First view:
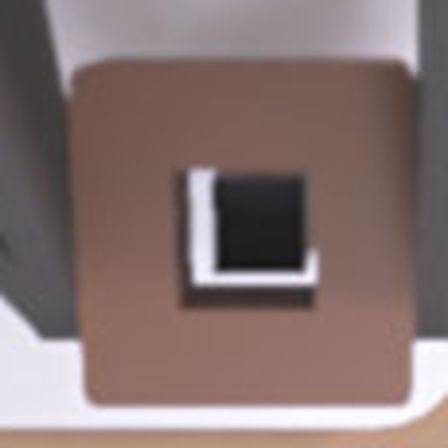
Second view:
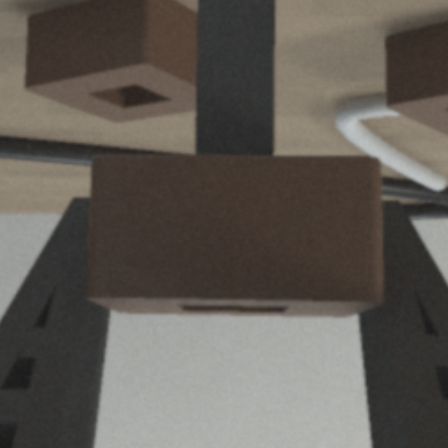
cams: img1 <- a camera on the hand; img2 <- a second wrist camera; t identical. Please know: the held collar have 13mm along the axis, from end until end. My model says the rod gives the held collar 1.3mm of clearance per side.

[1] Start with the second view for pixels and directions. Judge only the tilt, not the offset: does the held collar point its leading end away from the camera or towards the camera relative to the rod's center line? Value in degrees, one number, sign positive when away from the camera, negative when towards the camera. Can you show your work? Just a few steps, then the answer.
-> If it were straight, the held collar would be seen about 79° from end-on
It's seen about 79° from end-on
Its back end leans 79 - 79 = 0°
Answer: 0
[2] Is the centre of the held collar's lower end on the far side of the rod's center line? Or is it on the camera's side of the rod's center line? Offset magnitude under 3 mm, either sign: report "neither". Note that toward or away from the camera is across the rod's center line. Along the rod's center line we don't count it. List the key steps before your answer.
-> Leading end at (234, 183), rod at (234, 157)
Gap along the axis ≈ 2.8 mm
Pushed straight on, it lands at (234, 155)
Its miss has a component of 2.2 px towards the camera
Scale that way ≈ 2.18 px/mm
Offset = 2.2 / 2.18 = 1.0 mm
Answer: neither
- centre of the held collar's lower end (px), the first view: (256, 219)
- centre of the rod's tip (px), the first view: (258, 227)
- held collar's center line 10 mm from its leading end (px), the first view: (247, 236)
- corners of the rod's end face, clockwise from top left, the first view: (210, 179), (305, 179), (306, 274), (213, 274)
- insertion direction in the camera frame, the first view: [0.00, -0.29, 0.96]
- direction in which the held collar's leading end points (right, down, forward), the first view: [0.00, -0.29, 0.96]
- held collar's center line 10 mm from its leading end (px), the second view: (233, 282)
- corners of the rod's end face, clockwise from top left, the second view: (194, 148), (274, 149), (271, 166), (197, 165)
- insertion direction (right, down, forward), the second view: [0.02, -0.99, 0.16]
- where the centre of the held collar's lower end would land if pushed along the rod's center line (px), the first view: (258, 214)
